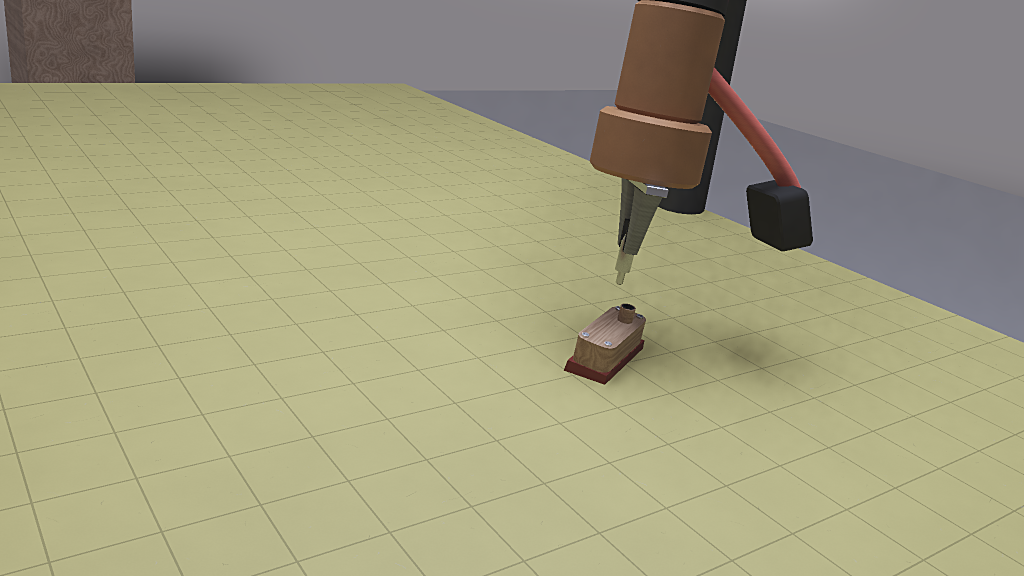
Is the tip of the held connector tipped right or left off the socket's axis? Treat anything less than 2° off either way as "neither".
neither

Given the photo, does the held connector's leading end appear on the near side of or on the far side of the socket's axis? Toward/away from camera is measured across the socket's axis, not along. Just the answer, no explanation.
far side

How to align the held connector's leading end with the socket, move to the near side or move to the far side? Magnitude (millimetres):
6.0 mm to the near side
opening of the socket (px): (628, 306)
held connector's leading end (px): (618, 283)
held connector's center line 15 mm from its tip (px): (623, 264)
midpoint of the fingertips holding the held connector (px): (626, 250)
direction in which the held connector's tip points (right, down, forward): [-0.18, 0.91, 0.38]
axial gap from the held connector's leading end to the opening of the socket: 13.6 mm
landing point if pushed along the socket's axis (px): (614, 300)
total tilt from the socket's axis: 1°
